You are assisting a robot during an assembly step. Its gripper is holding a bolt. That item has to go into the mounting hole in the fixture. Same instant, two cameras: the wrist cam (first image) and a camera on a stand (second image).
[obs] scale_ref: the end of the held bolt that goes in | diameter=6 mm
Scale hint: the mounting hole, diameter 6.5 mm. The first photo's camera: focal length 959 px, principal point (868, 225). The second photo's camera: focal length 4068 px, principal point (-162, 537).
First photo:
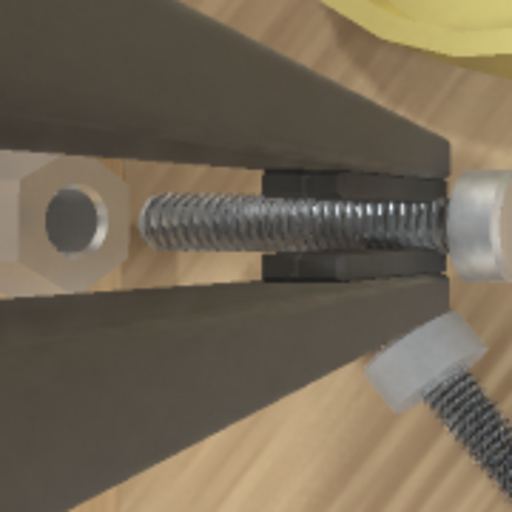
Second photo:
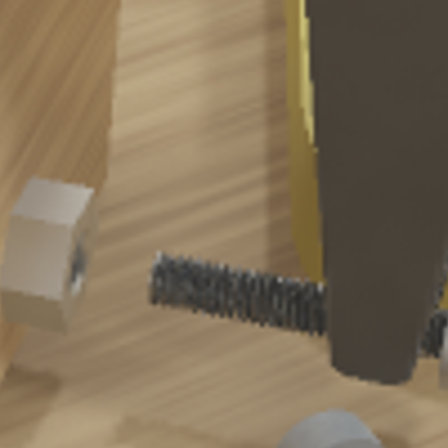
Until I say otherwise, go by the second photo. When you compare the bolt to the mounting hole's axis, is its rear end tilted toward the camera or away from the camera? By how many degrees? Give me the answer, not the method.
0.1° away
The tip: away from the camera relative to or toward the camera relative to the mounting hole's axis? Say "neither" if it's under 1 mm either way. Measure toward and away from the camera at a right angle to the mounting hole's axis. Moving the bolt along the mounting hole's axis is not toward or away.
neither
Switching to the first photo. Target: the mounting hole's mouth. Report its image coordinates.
(77, 221)
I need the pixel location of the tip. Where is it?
(158, 221)
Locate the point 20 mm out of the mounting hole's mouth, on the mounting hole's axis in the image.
(276, 223)
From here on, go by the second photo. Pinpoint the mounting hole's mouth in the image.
(80, 261)
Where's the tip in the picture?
(153, 277)
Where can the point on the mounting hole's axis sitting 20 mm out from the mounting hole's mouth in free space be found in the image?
(265, 298)
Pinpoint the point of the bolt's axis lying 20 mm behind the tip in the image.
(340, 314)
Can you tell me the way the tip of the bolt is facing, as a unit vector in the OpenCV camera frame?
[-0.95, -0.21, 0.23]
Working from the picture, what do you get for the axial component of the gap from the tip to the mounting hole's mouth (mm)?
8
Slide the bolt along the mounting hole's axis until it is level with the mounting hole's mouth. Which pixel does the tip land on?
(80, 262)
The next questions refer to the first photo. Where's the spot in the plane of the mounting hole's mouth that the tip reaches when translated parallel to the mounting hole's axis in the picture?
(78, 220)
